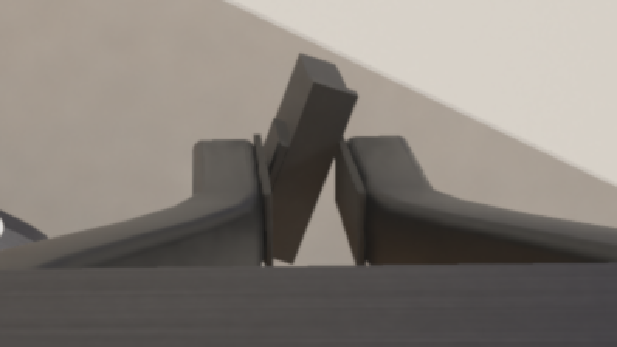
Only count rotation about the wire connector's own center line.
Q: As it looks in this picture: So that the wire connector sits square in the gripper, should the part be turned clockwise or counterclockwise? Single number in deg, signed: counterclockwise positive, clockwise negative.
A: 21
